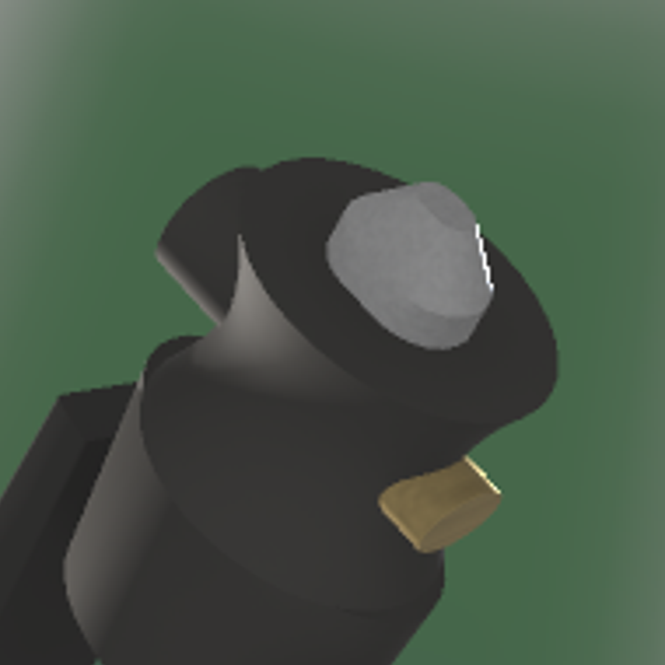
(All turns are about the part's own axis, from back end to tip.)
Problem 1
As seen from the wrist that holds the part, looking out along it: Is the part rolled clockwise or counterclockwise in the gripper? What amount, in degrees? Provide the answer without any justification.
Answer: 9° clockwise
